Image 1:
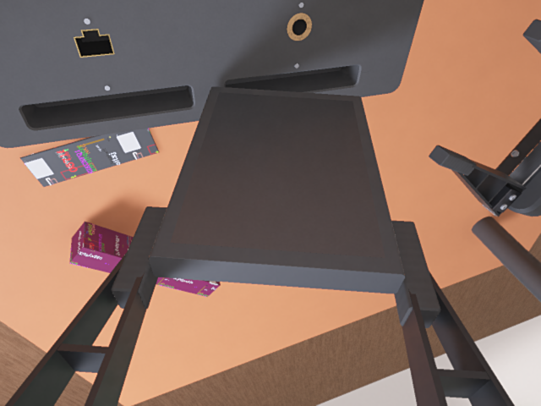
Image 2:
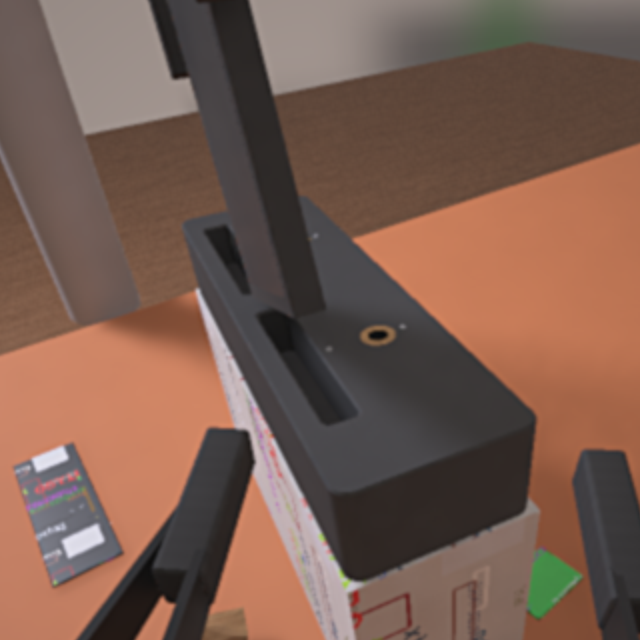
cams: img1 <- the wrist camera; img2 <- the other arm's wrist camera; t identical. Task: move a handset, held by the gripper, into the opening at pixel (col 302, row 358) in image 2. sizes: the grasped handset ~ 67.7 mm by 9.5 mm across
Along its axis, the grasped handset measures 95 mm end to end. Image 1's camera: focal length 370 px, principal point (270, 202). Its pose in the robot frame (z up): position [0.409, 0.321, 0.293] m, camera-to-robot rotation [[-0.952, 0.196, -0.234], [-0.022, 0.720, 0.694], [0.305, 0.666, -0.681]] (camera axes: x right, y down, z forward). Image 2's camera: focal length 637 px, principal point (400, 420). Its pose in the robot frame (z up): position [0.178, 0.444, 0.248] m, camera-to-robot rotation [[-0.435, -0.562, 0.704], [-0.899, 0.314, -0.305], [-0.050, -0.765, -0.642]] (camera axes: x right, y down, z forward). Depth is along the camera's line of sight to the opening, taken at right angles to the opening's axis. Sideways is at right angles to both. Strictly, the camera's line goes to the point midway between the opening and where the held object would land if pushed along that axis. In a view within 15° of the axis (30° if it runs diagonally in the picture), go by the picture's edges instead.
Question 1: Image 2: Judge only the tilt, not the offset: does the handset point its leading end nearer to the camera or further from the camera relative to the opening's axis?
Nearer
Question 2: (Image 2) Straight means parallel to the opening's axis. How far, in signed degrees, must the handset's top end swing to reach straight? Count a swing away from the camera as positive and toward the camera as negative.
-20°
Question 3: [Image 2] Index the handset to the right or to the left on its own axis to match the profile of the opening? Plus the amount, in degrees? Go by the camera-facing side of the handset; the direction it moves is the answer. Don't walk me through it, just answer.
1° right
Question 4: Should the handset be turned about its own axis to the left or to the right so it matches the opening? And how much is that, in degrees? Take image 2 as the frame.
1° right
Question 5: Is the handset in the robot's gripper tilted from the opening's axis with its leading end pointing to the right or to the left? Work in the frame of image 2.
Right
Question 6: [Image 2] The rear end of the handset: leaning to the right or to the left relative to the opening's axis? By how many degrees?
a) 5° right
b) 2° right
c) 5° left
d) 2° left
c
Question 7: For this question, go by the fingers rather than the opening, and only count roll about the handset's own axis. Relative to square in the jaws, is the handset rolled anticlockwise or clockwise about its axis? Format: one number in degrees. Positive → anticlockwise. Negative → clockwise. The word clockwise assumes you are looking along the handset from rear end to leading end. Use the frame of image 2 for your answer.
-1
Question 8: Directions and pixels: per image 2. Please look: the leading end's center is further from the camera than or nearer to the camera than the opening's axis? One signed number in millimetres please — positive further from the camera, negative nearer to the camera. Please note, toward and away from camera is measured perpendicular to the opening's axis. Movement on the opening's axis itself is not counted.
+10.1
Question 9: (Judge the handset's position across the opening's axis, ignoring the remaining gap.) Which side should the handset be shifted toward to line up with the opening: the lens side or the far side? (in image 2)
the lens side
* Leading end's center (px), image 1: (285, 100)
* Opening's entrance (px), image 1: (295, 83)
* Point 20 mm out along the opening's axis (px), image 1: (310, 103)
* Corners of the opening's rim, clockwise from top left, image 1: (225, 81), (360, 65), (356, 85), (226, 103)
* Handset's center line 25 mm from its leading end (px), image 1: (283, 131)
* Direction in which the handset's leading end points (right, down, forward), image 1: [0.06, -0.69, 0.72]
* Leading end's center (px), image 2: (284, 302)
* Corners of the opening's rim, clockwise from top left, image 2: (255, 313), (285, 305), (361, 413), (324, 425)
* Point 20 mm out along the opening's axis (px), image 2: (292, 301)
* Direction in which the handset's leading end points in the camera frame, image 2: [0.21, 0.91, 0.35]
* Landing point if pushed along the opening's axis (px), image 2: (292, 342)
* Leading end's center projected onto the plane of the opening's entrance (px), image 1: (275, 86)
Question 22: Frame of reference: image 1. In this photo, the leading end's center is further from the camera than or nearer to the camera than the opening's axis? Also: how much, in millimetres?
6.1 mm nearer
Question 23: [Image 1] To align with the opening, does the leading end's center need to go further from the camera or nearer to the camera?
Further
